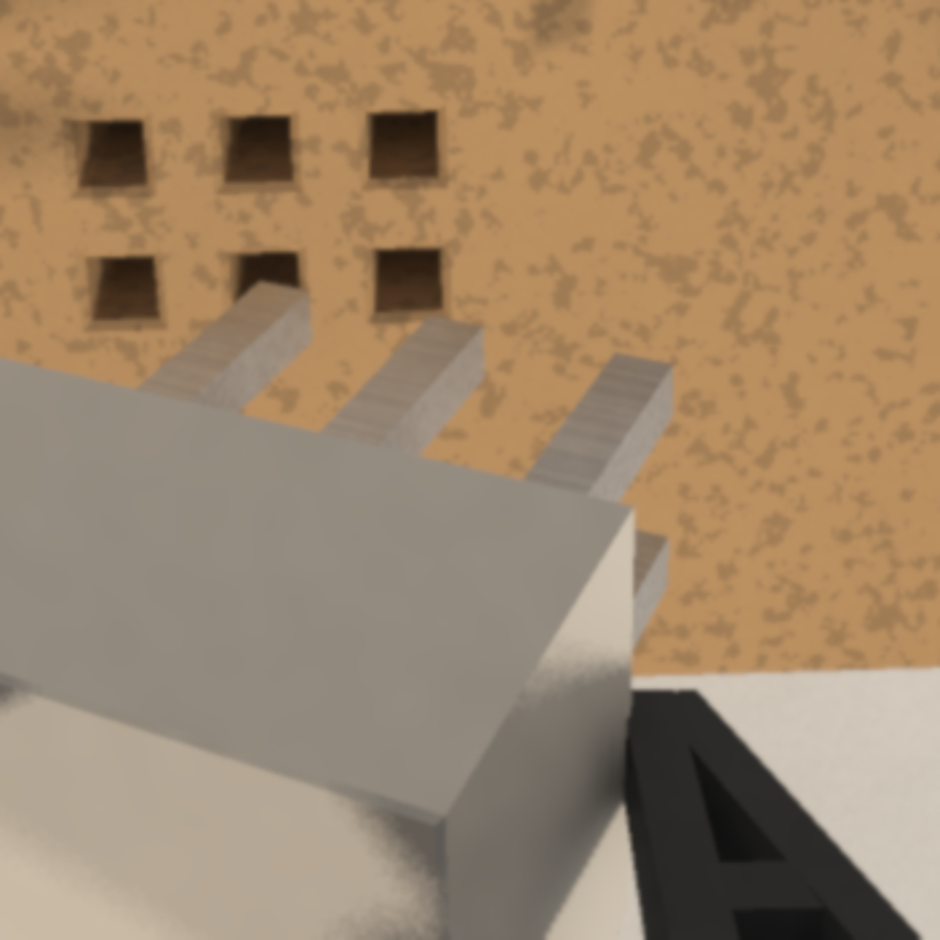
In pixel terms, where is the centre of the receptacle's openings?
[260, 220]
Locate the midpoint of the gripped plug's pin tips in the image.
[459, 430]
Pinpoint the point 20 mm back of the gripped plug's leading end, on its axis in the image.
[305, 618]
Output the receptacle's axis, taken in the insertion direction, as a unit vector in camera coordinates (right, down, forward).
[-0.01, -0.32, 0.95]
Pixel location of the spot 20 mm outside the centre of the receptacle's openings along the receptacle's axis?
[237, 321]
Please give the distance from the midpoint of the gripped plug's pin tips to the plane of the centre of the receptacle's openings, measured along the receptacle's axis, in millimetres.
38
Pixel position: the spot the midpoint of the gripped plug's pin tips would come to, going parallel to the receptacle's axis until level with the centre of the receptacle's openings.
[449, 213]
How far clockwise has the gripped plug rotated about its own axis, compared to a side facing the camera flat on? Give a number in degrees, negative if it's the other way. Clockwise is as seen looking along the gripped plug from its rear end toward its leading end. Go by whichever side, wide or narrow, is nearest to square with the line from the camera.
-34
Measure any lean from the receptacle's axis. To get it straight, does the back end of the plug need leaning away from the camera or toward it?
Toward the camera
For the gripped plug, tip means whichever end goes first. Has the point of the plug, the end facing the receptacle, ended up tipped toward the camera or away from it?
Toward the camera
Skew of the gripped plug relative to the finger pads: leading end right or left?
Right
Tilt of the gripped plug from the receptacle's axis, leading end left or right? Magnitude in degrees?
25° right
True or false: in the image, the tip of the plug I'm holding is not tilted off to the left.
True
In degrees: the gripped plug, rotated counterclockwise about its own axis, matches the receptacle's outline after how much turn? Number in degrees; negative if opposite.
+1
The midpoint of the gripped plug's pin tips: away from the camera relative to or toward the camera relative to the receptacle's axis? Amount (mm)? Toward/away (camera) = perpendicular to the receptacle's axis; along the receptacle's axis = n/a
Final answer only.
2 mm toward
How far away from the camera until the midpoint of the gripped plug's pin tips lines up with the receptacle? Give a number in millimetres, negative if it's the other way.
+2
